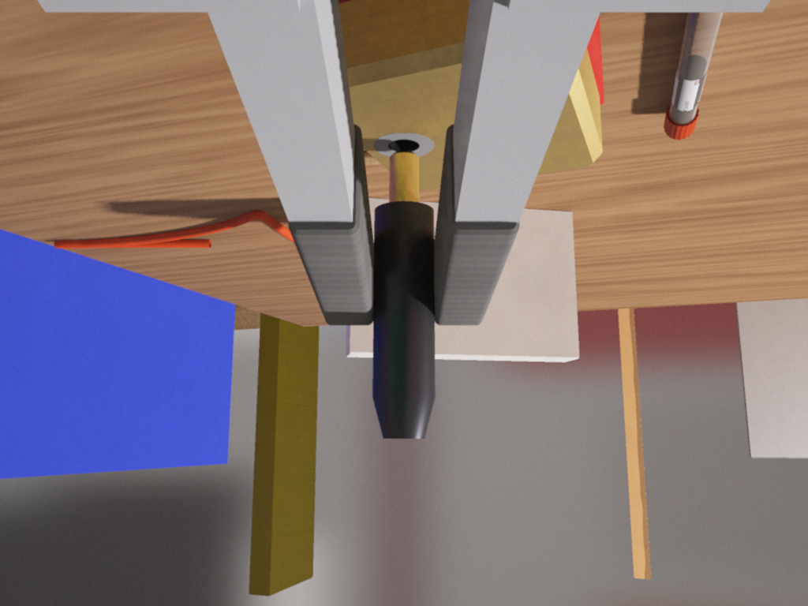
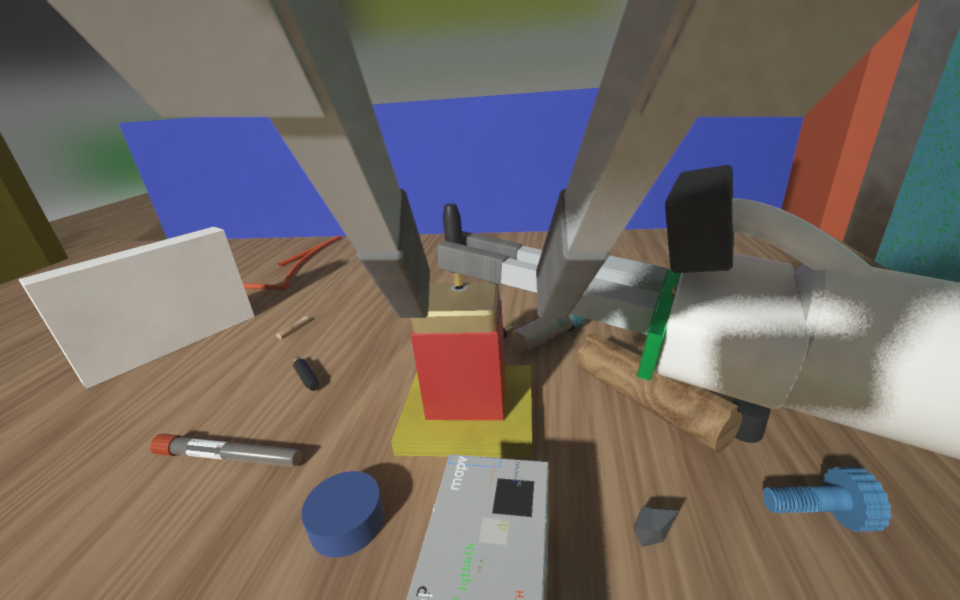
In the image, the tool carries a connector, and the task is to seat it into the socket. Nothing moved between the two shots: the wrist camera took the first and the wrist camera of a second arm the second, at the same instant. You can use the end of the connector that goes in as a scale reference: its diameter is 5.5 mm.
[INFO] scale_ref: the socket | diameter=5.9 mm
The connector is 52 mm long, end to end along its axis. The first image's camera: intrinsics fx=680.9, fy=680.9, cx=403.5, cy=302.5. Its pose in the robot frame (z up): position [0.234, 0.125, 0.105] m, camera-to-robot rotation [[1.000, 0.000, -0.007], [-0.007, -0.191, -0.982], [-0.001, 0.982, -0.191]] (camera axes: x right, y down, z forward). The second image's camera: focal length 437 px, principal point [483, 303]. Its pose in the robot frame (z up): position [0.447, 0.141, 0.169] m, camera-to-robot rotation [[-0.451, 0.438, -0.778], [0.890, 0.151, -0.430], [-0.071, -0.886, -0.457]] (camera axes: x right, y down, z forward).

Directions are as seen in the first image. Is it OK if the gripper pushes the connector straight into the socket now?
Yes. It's lined up and straight, so slide it straight in.
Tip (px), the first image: [404, 154]
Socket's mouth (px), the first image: [403, 145]
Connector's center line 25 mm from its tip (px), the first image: [404, 286]
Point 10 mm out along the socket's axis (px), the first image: [403, 197]
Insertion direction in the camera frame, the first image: [0.00, -0.98, 0.19]
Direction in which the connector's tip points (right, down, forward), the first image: [0.00, -0.98, 0.19]
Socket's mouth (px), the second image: [459, 287]
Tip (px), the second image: [458, 285]
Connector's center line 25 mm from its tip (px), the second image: [454, 248]
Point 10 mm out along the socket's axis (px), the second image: [457, 273]
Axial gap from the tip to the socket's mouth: 1.7 mm
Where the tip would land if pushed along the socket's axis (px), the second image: [458, 287]
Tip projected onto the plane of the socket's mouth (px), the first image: [404, 145]
